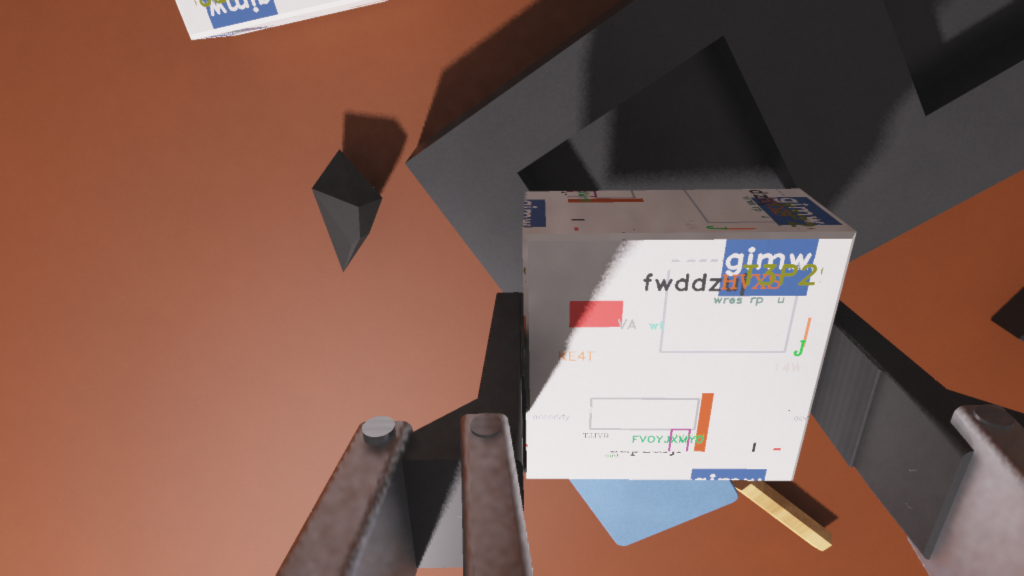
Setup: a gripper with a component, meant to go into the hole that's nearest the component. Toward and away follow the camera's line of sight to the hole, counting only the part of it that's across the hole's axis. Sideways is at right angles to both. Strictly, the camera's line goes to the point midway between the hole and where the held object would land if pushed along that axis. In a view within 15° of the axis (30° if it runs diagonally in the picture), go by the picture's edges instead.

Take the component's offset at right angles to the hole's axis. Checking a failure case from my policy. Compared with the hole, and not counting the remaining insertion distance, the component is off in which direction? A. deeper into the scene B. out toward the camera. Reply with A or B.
A

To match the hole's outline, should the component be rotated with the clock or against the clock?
against

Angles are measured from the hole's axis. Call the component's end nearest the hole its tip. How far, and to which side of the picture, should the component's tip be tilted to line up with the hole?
2° to the left

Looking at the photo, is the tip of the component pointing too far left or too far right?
It's pointing too far right.

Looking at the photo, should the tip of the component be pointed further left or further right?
It should be pointed further left.

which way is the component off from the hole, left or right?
left

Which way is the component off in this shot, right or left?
It's off to the left.
